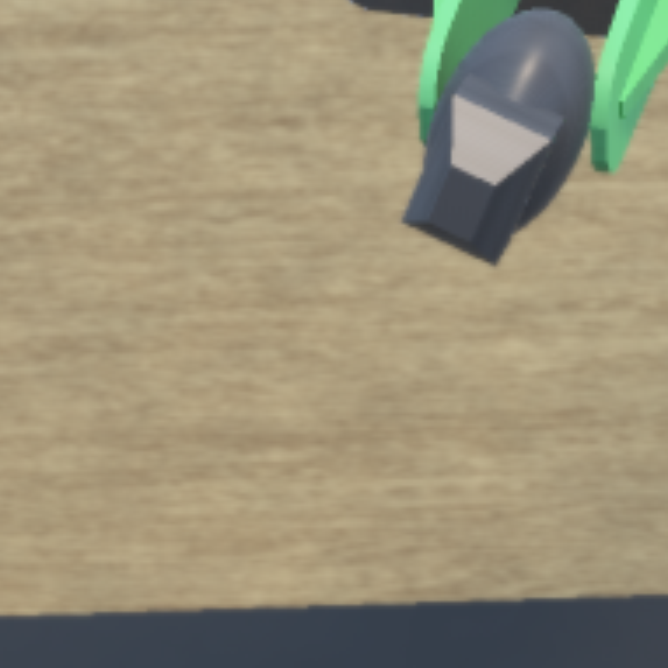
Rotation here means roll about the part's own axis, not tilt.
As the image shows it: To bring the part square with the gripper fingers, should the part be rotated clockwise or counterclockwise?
Counterclockwise

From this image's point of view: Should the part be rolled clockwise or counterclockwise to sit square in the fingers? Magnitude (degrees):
Counterclockwise, 19.9°
